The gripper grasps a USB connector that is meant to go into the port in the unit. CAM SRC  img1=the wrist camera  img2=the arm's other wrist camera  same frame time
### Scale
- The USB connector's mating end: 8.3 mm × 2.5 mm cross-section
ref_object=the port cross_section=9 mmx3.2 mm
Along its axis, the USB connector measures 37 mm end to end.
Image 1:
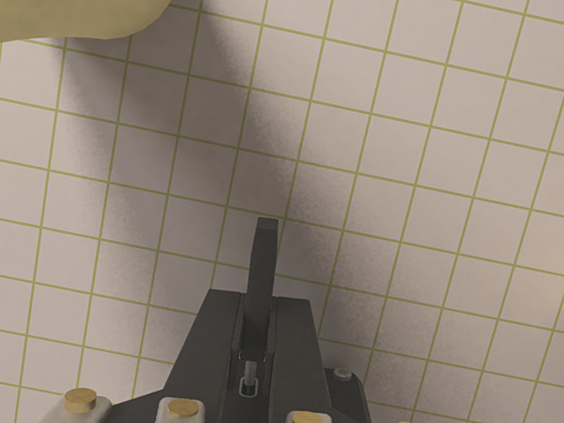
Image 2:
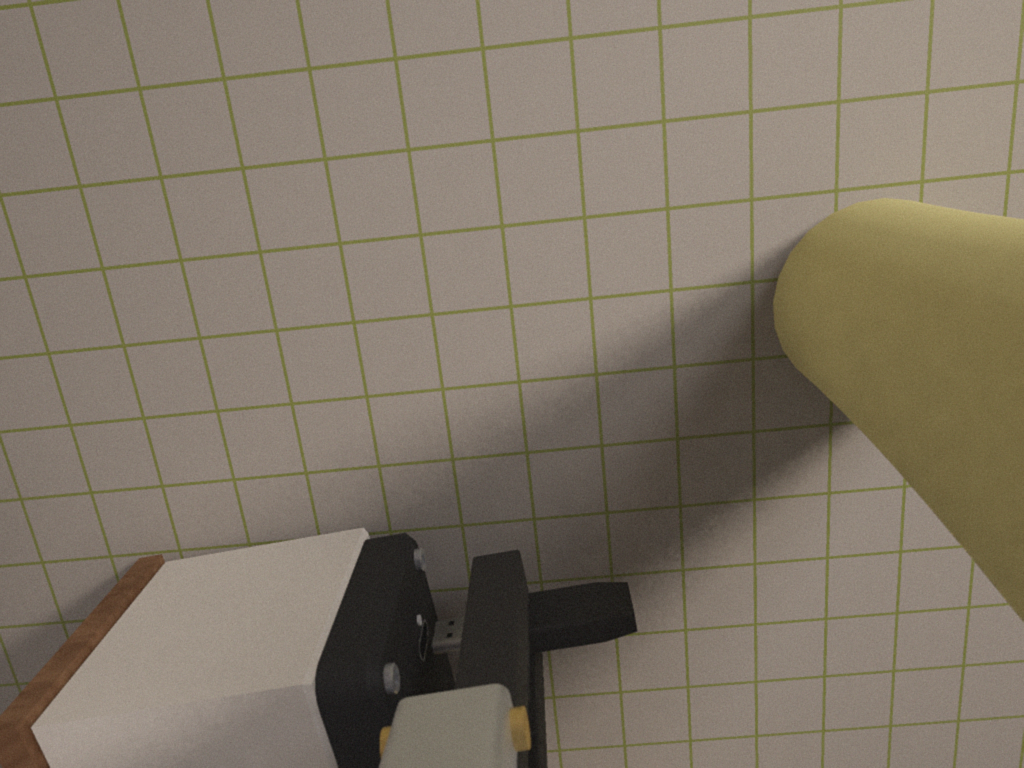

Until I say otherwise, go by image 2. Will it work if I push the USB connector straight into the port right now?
Yes. It's lined up and straight, so push it straight in.
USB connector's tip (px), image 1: (249, 378)
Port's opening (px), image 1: (248, 386)
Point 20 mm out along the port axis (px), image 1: (257, 306)
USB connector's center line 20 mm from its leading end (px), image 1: (259, 297)
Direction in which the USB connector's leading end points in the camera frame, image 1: [-0.12, 0.97, 0.22]
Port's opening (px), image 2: (423, 640)
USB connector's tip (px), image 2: (434, 637)
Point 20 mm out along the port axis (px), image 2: (528, 623)
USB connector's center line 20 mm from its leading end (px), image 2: (539, 620)
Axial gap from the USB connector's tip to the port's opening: 2.1 mm
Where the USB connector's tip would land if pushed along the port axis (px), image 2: (423, 639)
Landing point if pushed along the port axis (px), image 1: (248, 386)
